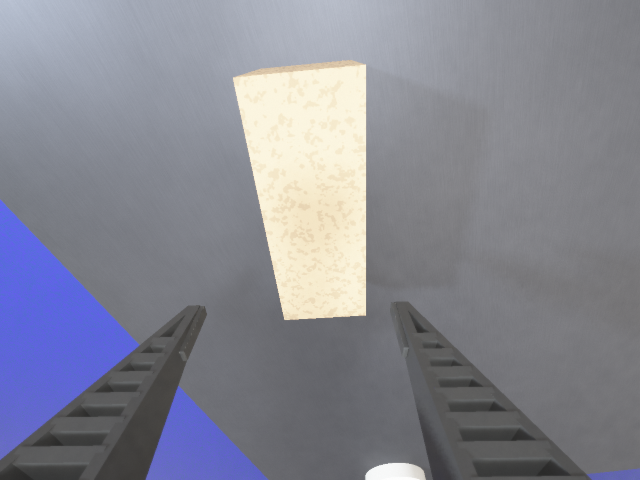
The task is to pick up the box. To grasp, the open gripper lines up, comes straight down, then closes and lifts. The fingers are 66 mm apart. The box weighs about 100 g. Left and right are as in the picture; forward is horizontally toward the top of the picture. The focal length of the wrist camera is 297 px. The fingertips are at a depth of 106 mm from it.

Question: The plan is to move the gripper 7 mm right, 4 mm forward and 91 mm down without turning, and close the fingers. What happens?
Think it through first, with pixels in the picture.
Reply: Open fingertips: (264, 195) and (372, 193)
Their height above the table: 23 mm
Way in: clear.
The fingers overlap it by 40 mm from their tips.
Width at the pads: 50 mm
Once gripped, the pads press on it head-on.
Weight: about 100 g
Center of mass: (315, 197), 2 mm horizontally from the middle of where it's gripped
The pads can hold that.
Answer: It's held firmly, and lifts cleanly.
